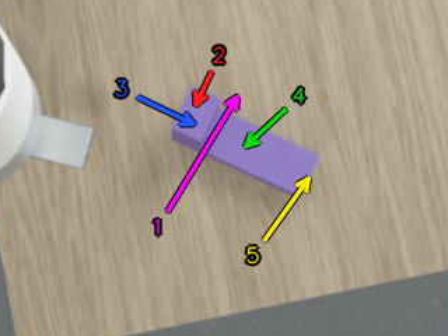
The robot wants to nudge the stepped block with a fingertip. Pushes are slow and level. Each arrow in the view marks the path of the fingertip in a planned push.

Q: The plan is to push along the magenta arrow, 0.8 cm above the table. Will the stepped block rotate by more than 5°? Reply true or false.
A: true
